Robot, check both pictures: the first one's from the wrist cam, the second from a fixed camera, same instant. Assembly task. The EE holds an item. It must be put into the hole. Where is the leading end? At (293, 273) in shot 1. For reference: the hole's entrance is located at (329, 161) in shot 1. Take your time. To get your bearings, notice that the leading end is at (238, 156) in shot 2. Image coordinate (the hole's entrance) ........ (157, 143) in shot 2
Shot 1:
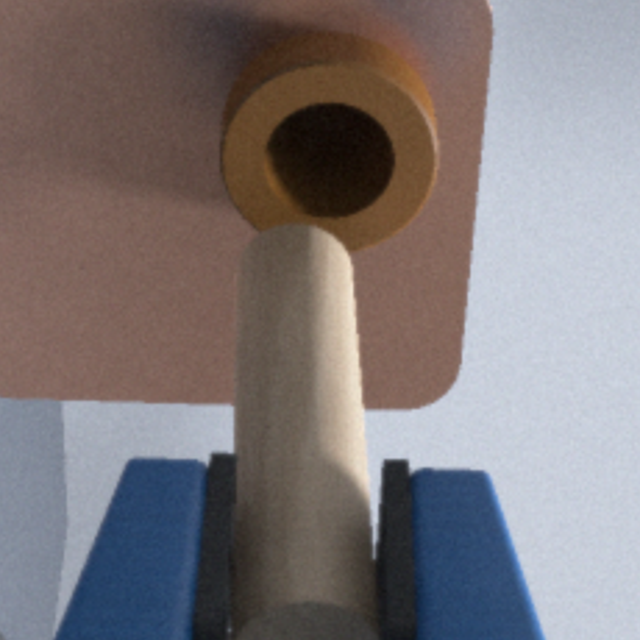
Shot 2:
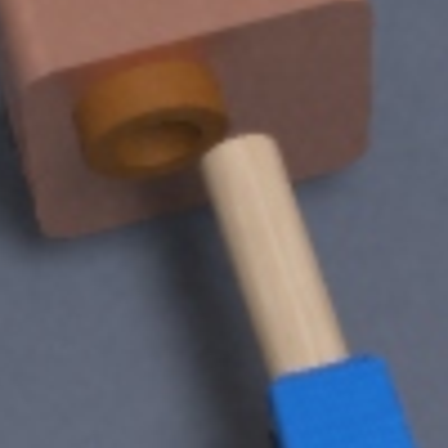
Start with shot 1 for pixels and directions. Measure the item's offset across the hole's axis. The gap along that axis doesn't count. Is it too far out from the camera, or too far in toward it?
Too far out from the camera, 10.9 mm.
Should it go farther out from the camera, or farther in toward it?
Farther in toward the camera, 10.9 mm.
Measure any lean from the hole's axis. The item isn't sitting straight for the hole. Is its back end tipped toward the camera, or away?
Away
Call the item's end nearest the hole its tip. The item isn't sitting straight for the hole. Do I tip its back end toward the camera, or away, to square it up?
Toward
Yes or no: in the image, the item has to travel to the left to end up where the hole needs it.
No
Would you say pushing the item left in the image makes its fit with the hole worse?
Yes
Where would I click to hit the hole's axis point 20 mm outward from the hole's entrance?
(331, 259)
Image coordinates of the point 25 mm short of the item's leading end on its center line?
(298, 418)
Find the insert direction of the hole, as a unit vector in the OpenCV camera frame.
[-0.07, -0.45, 0.89]
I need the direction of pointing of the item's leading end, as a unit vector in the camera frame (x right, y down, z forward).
[-0.10, -0.48, 0.87]
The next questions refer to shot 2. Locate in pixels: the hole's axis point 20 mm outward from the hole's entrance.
(193, 264)
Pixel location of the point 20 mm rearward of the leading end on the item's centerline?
(278, 274)
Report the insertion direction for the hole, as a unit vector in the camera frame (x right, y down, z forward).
[-0.26, -0.88, 0.40]
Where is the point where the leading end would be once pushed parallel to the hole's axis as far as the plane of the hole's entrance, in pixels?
(231, 134)
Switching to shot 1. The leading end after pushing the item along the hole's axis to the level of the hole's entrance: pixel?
(294, 255)
